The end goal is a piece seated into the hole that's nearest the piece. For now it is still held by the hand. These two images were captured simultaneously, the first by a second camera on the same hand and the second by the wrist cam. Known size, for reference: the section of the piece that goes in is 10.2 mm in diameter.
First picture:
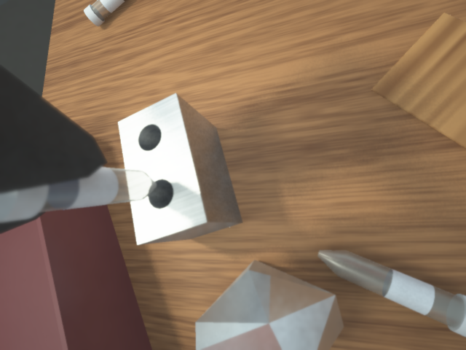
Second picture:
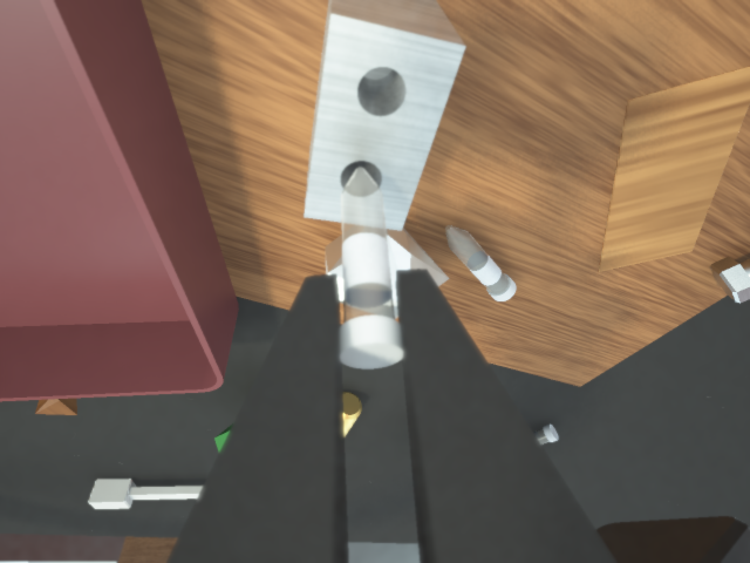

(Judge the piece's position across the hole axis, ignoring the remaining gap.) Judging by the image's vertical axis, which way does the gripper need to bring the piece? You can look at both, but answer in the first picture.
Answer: Down
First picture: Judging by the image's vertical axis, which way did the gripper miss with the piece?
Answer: Up
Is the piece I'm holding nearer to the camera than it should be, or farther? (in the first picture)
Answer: It's farther than it should be.
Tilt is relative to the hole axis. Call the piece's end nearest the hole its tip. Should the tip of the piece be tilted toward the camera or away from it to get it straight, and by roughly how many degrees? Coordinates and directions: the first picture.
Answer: Toward the camera, 7°
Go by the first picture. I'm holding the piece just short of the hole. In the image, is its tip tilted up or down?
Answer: Up
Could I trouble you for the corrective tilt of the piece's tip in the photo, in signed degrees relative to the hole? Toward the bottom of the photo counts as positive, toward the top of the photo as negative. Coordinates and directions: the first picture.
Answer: +8°
